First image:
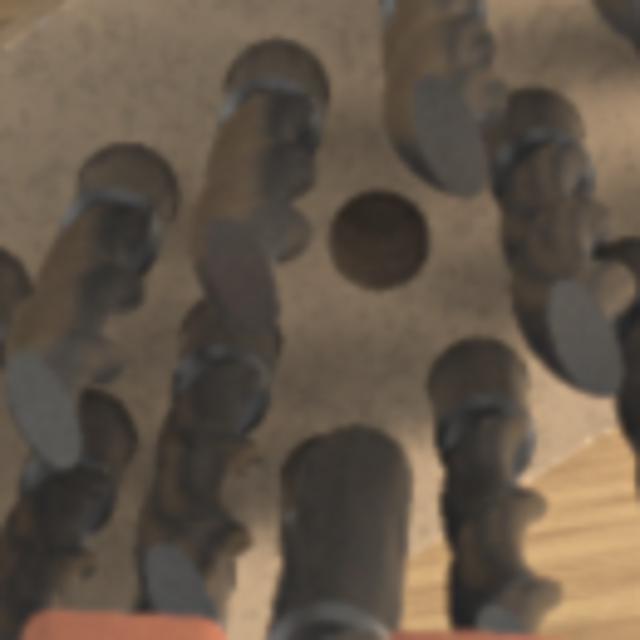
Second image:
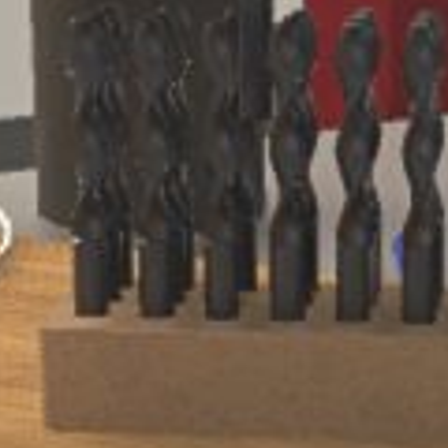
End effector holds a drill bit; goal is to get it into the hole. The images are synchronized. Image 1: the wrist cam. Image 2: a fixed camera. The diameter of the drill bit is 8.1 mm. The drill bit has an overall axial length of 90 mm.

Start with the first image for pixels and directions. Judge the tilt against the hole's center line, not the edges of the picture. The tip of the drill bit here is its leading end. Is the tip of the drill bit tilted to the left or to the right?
The tip is tilted to the right.
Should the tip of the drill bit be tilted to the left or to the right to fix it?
The tip should be tilted to the left.
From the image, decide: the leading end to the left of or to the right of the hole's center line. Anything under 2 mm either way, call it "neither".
neither
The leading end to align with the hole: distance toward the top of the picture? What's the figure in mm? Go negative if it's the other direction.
+7.7
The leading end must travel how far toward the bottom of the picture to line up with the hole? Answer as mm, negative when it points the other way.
-7.7
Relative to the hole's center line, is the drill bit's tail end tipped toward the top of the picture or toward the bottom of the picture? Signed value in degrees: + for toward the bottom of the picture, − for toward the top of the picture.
0
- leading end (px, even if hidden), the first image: (356, 476)
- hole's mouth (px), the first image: (379, 240)
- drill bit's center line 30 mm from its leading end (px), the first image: (336, 613)
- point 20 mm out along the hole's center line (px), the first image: (379, 296)
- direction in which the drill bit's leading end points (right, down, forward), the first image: [0.09, -0.33, 0.94]
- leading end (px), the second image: (256, 118)
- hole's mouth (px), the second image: (232, 302)
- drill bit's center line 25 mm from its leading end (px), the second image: (257, 11)
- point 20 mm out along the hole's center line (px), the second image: (230, 219)
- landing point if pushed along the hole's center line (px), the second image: (258, 297)
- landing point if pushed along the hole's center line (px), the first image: (360, 330)
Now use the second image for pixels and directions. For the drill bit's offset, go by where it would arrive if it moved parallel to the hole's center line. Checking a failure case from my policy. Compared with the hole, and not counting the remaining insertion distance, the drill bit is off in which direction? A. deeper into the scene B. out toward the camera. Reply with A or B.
A
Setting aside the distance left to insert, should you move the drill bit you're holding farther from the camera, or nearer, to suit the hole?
Nearer
